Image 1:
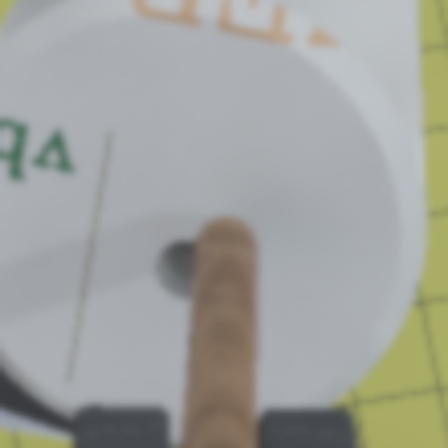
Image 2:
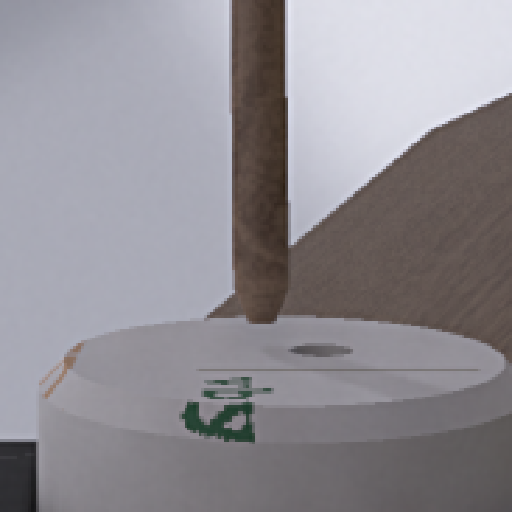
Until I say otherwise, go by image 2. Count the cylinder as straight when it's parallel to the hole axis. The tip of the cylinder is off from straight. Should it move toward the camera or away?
away

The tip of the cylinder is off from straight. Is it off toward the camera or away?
toward

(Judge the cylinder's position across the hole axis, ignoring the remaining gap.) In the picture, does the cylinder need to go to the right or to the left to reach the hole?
It needs to go to the right.

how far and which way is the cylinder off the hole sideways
5 mm left

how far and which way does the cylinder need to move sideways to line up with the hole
5 mm right

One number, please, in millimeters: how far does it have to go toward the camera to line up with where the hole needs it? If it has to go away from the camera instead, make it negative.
+2 mm

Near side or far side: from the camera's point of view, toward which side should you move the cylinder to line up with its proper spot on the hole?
Near side

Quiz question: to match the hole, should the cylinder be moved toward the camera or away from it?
Toward it
